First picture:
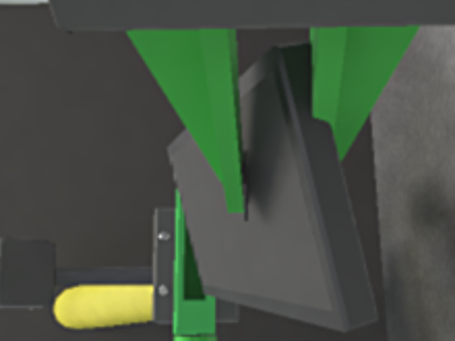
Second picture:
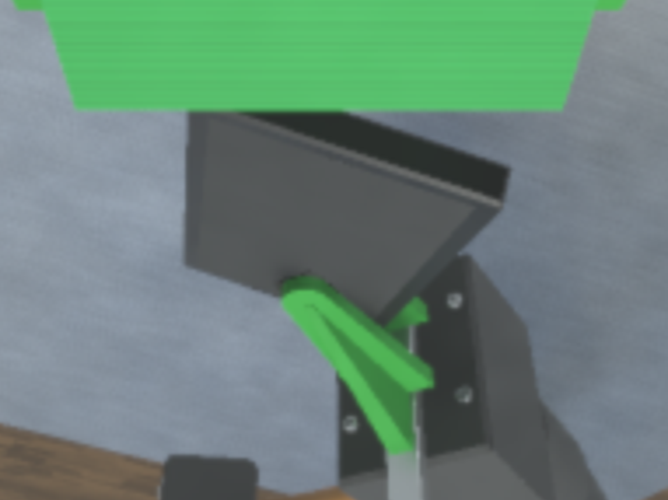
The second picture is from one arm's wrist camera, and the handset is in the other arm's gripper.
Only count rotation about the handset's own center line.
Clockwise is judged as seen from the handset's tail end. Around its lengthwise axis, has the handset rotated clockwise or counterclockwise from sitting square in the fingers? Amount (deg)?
Counterclockwise, 14°

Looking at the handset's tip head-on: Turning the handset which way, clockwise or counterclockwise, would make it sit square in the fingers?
Counterclockwise

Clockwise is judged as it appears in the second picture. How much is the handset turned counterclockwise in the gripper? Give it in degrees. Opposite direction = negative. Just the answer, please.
-14

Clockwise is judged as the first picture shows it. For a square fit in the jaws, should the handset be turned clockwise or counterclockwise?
Clockwise

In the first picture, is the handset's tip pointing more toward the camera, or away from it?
Away
